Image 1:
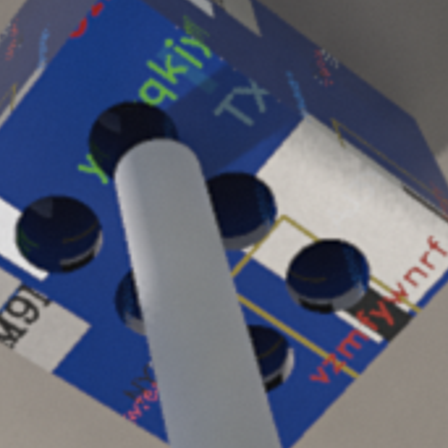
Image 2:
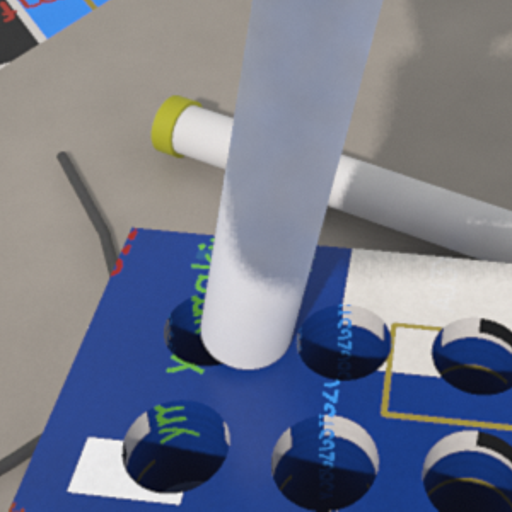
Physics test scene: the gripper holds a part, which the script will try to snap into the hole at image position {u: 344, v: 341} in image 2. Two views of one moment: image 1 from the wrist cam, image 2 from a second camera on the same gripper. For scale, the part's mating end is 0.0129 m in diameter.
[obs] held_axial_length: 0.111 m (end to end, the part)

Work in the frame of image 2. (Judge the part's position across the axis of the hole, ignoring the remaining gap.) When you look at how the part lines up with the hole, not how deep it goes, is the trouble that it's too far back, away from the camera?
Yes
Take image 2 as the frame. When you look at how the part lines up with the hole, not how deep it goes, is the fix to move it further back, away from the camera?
No
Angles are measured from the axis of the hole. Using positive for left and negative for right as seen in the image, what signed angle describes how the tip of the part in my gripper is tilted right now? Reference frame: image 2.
10°
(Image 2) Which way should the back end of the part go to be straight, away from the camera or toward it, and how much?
Away from the camera, 6 degrees.
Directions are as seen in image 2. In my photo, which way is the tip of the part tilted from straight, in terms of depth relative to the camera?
Away from the camera
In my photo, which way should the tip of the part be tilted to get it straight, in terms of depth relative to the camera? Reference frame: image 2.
Toward the camera
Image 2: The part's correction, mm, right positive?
14 mm
